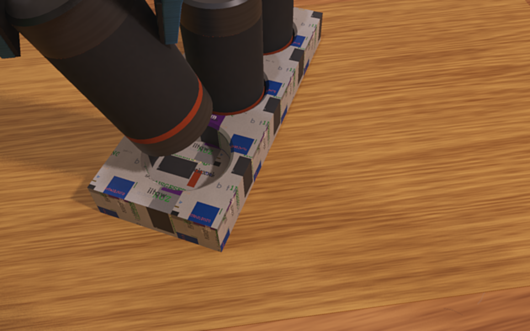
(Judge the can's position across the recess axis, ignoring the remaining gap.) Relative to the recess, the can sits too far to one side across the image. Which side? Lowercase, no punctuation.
left
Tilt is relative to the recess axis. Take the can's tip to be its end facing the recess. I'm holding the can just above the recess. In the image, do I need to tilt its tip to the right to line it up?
No
